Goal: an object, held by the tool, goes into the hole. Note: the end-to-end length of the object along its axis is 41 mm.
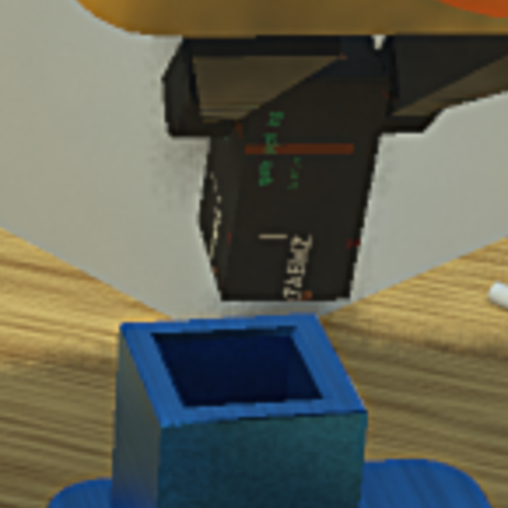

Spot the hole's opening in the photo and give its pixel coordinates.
x=241, y=365

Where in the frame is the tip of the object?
x=272, y=263

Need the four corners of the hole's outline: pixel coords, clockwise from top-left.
x=158, y=336, x=291, y=329, x=326, y=395, x=188, y=404

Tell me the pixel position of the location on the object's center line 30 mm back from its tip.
x=299, y=102

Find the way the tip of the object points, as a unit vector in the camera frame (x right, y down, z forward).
[-0.15, 0.73, 0.67]

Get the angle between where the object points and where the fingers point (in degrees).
37 degrees

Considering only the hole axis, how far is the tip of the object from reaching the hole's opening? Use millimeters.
17.7 mm

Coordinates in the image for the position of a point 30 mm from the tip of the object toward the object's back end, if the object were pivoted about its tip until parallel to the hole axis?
x=285, y=83

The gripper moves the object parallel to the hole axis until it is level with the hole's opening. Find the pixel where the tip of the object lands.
x=264, y=364

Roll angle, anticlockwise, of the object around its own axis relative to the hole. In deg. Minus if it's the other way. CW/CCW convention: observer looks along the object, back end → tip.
-1

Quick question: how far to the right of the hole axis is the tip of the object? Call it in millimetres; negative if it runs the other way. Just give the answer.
3.6

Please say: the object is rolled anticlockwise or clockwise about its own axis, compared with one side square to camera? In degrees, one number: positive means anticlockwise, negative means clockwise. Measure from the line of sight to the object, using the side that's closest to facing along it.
17

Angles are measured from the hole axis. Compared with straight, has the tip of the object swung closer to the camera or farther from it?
farther

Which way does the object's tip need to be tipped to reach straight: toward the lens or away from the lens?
Toward the lens, by 10°.

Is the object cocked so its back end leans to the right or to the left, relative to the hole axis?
right

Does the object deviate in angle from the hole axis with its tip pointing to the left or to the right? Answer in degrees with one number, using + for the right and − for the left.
-4

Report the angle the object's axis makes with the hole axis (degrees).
11 degrees
